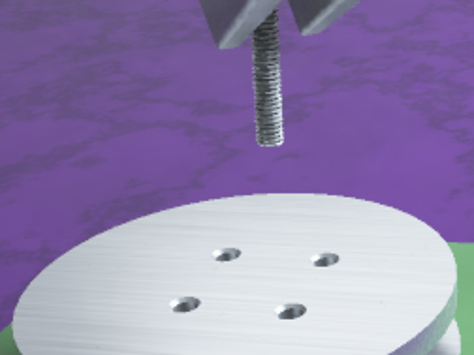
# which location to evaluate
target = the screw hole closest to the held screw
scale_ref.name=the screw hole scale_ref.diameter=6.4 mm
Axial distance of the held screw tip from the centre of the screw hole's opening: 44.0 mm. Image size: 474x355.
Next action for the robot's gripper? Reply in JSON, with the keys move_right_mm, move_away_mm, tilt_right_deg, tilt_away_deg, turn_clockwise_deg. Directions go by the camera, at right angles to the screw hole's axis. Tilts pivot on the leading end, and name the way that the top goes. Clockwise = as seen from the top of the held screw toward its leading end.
{"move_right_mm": -1.6, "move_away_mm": 3.7, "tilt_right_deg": -6, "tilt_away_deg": -3, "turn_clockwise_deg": 0}
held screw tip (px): (269, 142)
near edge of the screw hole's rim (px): (291, 317)
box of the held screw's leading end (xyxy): [256, 138, 283, 146]
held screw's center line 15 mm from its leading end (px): (266, 71)
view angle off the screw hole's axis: 62°
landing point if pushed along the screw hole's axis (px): (297, 317)
